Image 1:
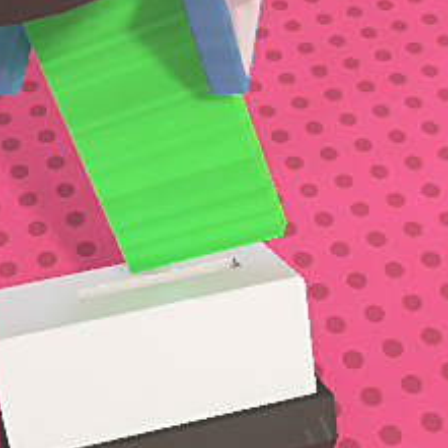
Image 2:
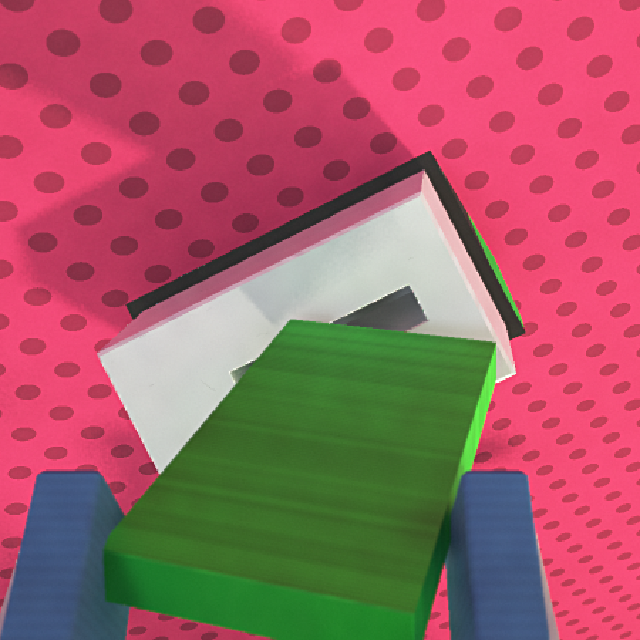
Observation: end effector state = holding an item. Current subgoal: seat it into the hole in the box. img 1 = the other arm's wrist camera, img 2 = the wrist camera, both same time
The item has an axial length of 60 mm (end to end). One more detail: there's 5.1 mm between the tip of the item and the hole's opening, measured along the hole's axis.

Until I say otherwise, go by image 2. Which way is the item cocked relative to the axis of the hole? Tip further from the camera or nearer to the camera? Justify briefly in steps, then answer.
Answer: If it were straight, the item would be seen about 19° from end-on
It's seen about 30° from end-on
Its rear end leans 30 - 19 = 11° further from the camera, so its tip points nearer to the camera
Answer: nearer
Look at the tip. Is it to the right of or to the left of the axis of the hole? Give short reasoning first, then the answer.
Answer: Tip at [390, 347], hole at [327, 346]
Gap along the axis ≈ 5.1 mm
Pushed straight in, it lands at [392, 337]
Its miss has a component of 60.2 px to the right
Scale that way ≈ 5.87 px/mm
Offset = 60.2 / 5.87 = 10.3 mm
Answer: right
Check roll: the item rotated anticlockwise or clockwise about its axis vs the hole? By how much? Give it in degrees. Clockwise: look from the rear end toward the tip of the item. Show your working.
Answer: Across its tip, its midline runs from [291, 336] to [496, 360]
Matched to the hole, that would run from [304, 381] to [484, 310]
So it's rolled about 28° clockwise
Answer: clockwise, 28°
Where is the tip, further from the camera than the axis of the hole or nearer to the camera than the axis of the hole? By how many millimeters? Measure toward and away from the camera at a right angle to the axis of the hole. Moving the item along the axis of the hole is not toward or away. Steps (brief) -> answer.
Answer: Image 2: tip at [390, 347], hole at [327, 346]
Image 1: tip at [207, 249], hole at [159, 278]
Let g be the gap along the axis, d the offset away from image 2's camera, and s the offset to the right in image 2
s ≈ 10.3 mm
In image 2 it looks -3.6 mm out along the axis: 0.35 g + 0.93 d - 0.09 s = -3.6
In image 1 it looks 4.3 mm out along the axis: 0.95 g - 0.25 d - 0.18 s = 4.3
Solving: g = 5.2 mm, d = -4.8 mm
Answer: nearer, 4.8 mm
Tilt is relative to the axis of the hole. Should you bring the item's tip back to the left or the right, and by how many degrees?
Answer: The left, 9°
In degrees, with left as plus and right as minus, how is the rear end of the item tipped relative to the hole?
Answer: +9°
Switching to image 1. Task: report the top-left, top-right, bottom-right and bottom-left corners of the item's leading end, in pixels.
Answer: [139, 261], [286, 223], [282, 236], [131, 274]
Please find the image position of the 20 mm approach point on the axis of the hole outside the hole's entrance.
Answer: [144, 187]
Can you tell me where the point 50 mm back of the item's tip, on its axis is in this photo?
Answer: [116, 20]
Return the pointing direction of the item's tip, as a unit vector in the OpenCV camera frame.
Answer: [0.36, 0.84, 0.39]
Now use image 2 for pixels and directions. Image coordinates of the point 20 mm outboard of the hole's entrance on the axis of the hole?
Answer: [310, 391]
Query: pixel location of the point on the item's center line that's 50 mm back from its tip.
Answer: [282, 545]
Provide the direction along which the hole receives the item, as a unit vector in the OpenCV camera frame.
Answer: [0.11, -0.06, 0.99]
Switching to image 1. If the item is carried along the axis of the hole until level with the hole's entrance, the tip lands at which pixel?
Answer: [210, 272]
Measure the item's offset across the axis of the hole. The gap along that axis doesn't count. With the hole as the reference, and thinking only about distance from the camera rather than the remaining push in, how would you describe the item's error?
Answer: Closer to the camera than the target
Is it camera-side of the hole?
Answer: Yes.
